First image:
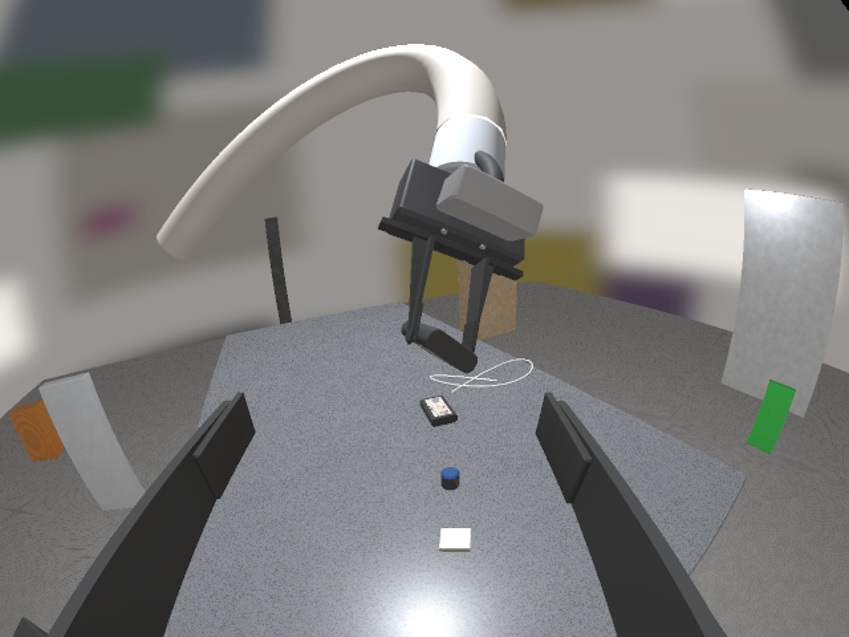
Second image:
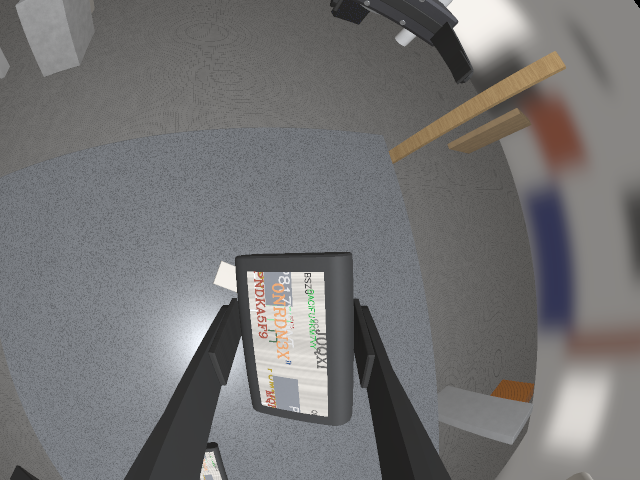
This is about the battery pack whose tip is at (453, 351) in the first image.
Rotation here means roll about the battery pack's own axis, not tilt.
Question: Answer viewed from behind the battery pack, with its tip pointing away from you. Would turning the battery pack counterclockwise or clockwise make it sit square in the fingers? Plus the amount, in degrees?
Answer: 17° clockwise

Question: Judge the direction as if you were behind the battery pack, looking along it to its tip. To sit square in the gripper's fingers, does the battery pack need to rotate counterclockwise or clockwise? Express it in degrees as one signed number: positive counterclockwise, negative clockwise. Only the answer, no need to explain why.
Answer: -17

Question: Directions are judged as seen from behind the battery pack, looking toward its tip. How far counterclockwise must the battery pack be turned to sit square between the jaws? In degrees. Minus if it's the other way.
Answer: -17
